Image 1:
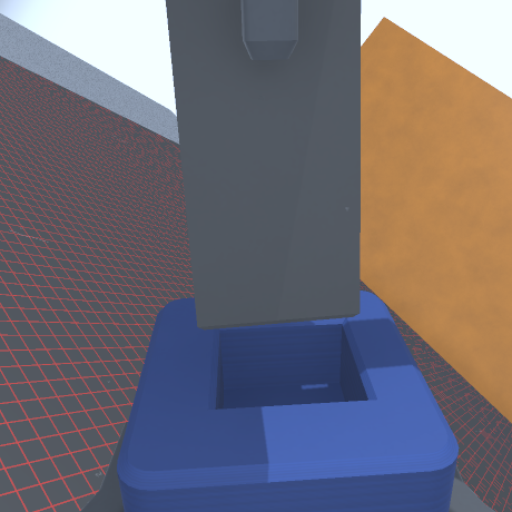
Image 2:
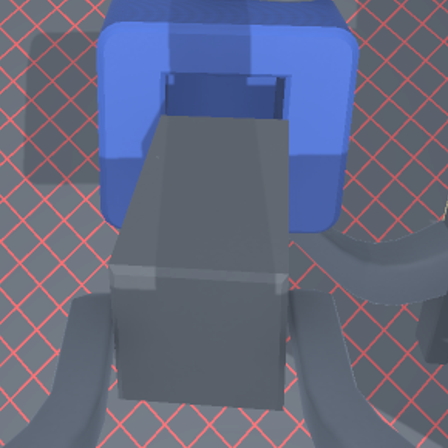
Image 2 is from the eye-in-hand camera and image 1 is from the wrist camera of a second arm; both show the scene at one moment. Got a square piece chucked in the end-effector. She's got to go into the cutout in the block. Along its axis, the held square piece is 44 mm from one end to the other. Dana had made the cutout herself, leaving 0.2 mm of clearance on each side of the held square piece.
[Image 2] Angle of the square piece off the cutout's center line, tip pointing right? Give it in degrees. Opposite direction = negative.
7
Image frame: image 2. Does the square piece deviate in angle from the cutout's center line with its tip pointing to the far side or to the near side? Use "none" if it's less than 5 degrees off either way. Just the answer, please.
none
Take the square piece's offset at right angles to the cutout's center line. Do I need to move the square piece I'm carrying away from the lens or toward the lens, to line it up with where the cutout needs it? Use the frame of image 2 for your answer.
I need to move it toward the lens.
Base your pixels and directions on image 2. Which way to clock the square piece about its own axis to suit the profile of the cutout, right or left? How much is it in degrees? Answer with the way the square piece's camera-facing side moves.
Right, 2 degrees
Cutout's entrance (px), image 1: (286, 356)
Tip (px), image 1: (272, 297)
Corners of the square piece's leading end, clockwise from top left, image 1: (206, 280), (324, 271), (352, 317), (204, 329)
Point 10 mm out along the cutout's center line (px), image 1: (285, 303)
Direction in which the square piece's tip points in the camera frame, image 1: [0.04, 0.95, 0.31]
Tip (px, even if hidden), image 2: (225, 170)
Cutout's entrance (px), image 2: (223, 132)
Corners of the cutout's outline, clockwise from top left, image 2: (165, 76), (286, 79), (277, 184), (164, 182)
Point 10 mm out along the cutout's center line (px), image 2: (225, 157)
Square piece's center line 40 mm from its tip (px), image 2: (201, 324)
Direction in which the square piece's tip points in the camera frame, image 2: [0.10, -0.40, 0.91]
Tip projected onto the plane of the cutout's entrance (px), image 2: (222, 142)
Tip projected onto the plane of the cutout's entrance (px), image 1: (273, 357)
